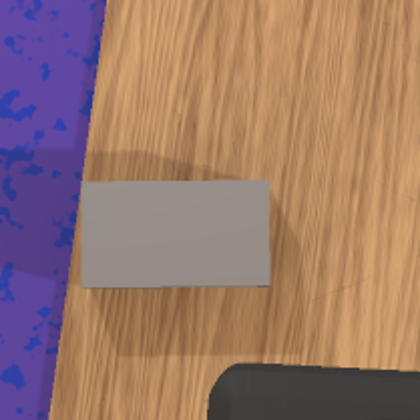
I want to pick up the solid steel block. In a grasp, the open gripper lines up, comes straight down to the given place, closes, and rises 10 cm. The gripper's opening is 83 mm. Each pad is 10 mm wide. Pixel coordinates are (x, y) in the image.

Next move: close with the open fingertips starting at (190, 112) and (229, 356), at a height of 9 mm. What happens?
It's held firmly, and lifts cleanly.
